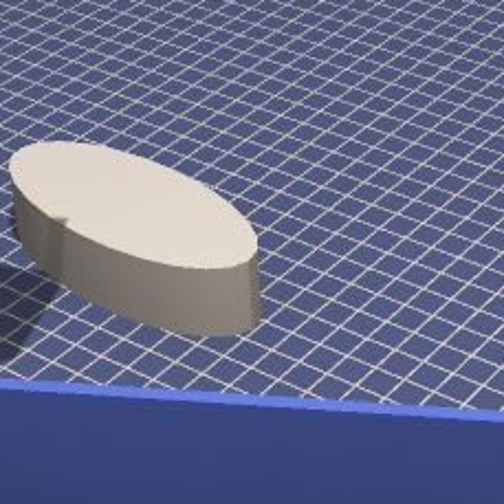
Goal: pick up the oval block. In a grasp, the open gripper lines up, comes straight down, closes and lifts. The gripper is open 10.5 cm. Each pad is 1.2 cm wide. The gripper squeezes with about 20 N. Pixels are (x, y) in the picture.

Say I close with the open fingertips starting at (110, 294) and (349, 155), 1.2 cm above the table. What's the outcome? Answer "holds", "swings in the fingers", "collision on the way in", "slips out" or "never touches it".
holds
